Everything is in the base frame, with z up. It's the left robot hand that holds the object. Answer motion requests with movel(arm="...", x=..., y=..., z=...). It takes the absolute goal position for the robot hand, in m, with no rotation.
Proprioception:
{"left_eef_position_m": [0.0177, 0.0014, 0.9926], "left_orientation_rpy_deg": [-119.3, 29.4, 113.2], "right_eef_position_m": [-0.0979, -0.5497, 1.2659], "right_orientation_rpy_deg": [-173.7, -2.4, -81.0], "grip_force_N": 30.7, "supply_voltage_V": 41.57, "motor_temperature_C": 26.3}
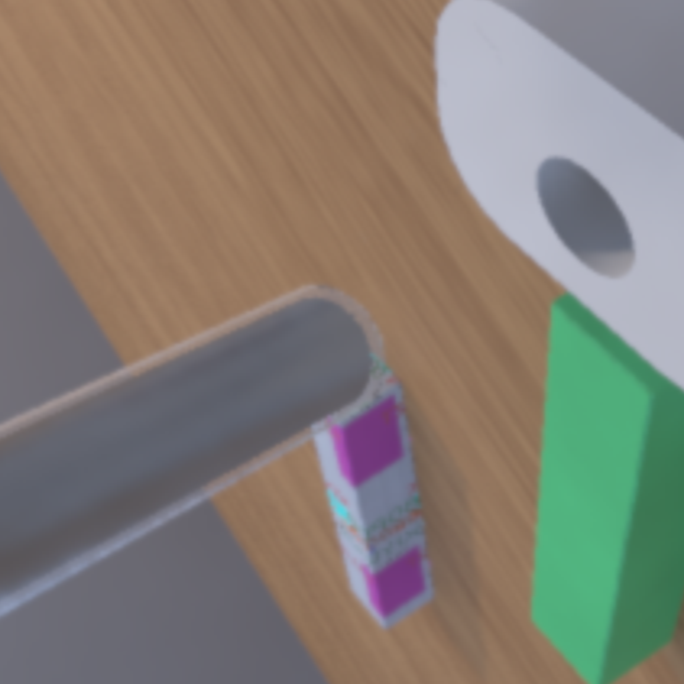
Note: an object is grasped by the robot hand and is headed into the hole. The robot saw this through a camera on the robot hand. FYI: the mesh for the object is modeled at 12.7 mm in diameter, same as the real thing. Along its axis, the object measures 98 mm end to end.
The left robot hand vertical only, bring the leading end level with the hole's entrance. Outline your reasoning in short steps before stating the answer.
Now at [0.0177, 0.0014, 0.9926]
Move by [0.0000, 0.0000, -0.0271]
x: 0.0177 + 0.0000 = 0.0177
y: 0.0014 + 0.0000 = 0.0014
z: 0.9926 - 0.0271 = 0.9655
So: movel(arm="left", x=0.0177, y=0.0014, z=0.9655)

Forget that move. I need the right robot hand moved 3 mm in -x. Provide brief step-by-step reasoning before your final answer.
Now at [-0.0979, -0.5497, 1.2659]
Move by [-0.0030, 0.0000, 0.0000]
x: -0.0979 - 0.0030 = -0.1009
y: -0.5497 + 0.0000 = -0.5497
z: 1.2659 + 0.0000 = 1.2659
So: movel(arm="right", x=-0.1009, y=-0.5497, z=1.2659)

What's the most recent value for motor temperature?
26.3 C
